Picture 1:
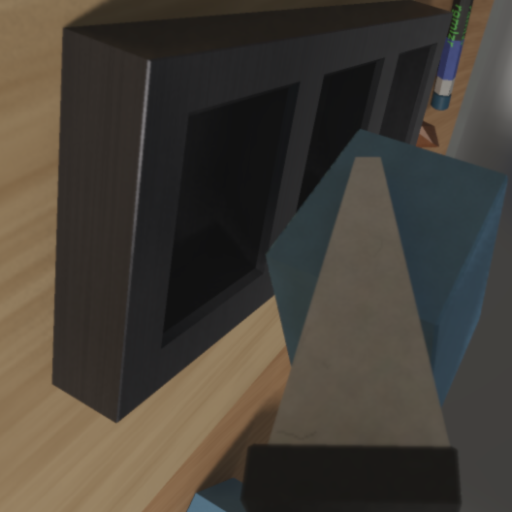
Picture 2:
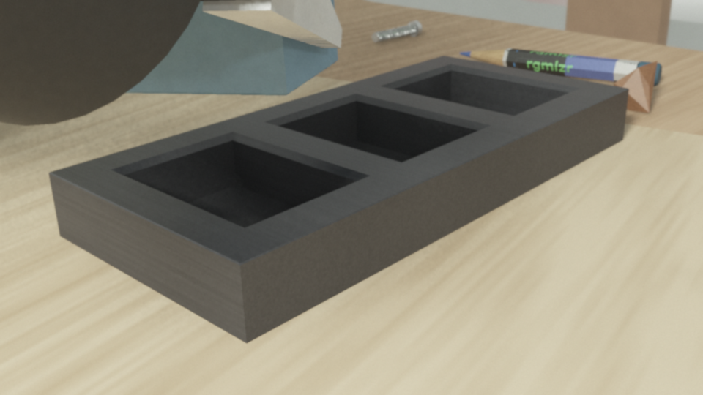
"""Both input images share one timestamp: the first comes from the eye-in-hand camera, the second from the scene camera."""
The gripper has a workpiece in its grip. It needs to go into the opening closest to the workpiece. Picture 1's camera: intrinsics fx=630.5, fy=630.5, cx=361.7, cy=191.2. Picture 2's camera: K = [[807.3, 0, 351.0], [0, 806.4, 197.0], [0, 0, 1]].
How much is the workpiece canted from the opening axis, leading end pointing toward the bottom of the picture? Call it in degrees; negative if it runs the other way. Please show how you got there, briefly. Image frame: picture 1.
Leading end at (324, 265)
30 mm back along its center line: (445, 313)
If it were straight, that would be at (443, 319)
The difference has a component of 6.3 px toward the top of the picture
At about 4.63 px/mm, that's 6.3 / 4.63 = 1.4 mm
Its tail end leans asin(1.4 / 30) = 3° that way, so its leading end points toward the bottom of the picture
So: 3
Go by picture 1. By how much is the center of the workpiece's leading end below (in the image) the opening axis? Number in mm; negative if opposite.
3.4
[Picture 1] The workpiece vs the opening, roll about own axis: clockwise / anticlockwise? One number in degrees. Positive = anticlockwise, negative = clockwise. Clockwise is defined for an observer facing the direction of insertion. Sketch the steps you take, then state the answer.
Across its leading end, its midline runs from (282, 328) to (360, 210)
Matched to the opening, that would run from (282, 300) to (357, 237)
So it's rolled about 26° anticlockwise
So: 26
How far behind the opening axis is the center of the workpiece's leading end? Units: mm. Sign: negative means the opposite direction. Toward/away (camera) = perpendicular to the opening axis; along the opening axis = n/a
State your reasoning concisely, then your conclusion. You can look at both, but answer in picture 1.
Picture 1: leading end at (324, 265), opening at (233, 209)
Picture 2: leading end at (219, 76), opening at (237, 172)
Let g be the gap along the axis, d the offset away from picture 1's camera, and s the offset downward in picture 1
s ≈ 3.4 mm
In picture 1 it looks 24.2 mm out along the axis: 0.89 g + 0.46 d - 0.01 s = 24.2
In picture 2 it looks -2.8 mm across the axis (right is positive): 1.0 d + 0.09 s = -2.8
Solving: g = 28.8 mm, d = -3.1 mm
So: -3.1
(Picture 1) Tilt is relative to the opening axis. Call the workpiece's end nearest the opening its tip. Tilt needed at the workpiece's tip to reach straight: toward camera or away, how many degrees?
Toward, 2°
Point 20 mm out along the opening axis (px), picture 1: (301, 239)
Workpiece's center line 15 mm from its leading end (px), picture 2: (212, 19)
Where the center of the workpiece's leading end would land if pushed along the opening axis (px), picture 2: (228, 178)
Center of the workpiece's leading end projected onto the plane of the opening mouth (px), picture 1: (222, 219)
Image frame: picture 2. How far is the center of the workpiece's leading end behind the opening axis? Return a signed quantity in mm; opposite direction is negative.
-3.7
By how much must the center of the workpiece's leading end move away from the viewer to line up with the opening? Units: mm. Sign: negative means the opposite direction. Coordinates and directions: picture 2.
3.7
